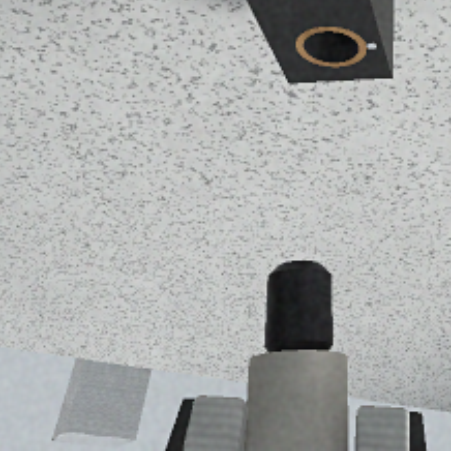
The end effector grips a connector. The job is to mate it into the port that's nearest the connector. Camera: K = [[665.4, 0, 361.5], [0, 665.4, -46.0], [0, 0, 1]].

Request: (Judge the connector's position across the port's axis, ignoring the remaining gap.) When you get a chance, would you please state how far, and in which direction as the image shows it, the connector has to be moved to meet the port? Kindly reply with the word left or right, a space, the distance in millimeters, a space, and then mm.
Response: right 1.6 mm

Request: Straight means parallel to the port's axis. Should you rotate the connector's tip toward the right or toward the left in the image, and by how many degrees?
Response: Toward the right, 5°

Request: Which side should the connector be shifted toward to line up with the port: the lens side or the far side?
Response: the lens side

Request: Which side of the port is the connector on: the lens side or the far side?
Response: the far side
